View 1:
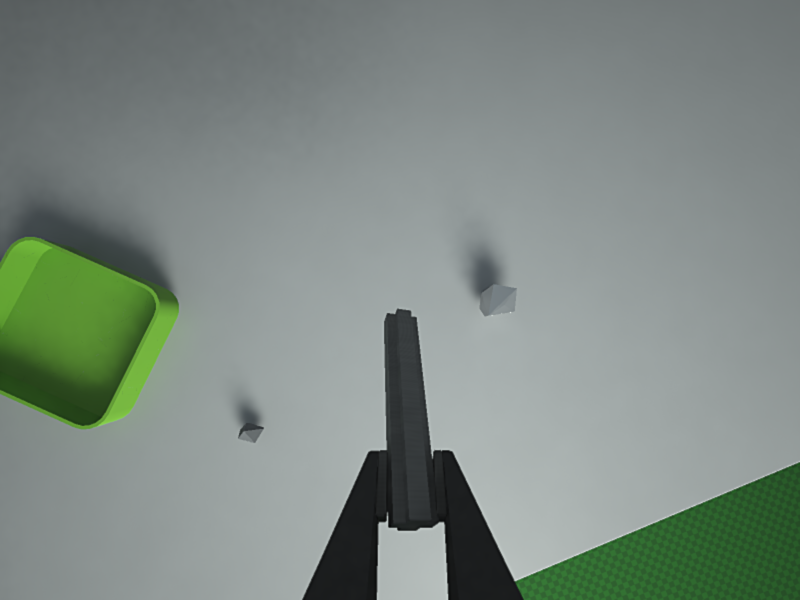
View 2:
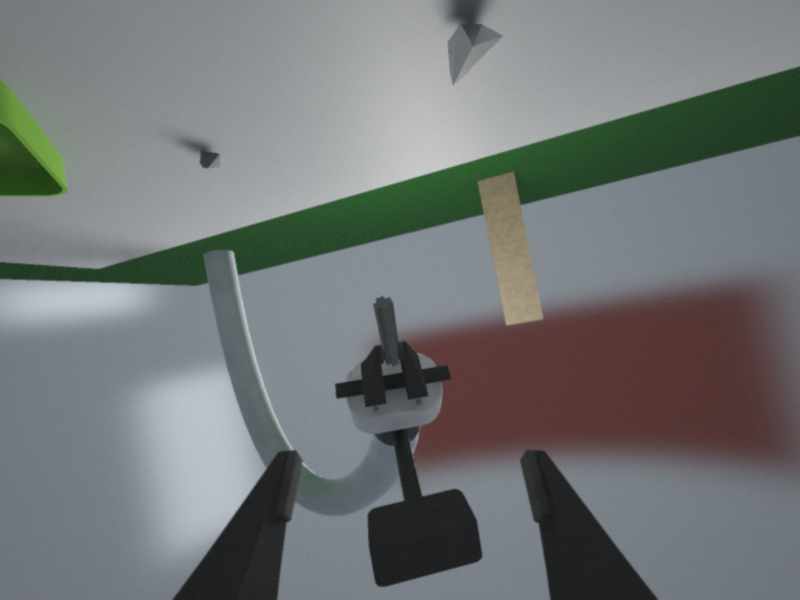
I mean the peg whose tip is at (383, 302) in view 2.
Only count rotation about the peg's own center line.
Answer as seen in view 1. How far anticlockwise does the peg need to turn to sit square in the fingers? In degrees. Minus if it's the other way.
16

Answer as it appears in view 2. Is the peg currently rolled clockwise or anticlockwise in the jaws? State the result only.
Anticlockwise
